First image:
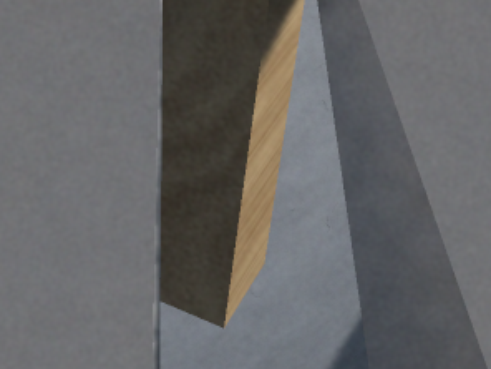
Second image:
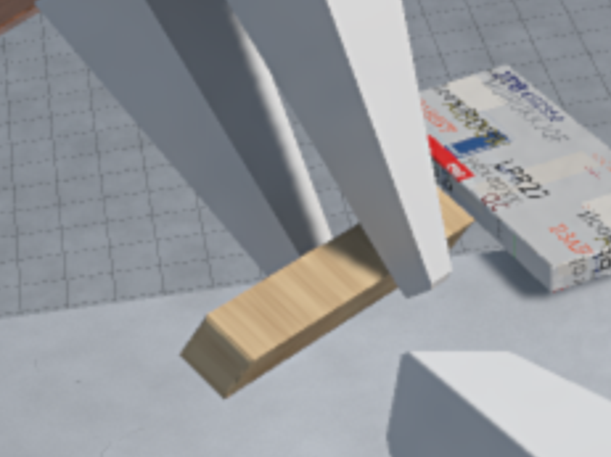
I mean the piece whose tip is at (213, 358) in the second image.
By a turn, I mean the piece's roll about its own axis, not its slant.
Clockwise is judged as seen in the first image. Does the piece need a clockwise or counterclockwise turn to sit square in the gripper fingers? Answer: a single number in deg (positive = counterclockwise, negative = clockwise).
+26
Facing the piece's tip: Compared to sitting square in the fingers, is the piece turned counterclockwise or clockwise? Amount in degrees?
26 degrees counterclockwise
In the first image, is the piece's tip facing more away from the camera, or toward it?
Away
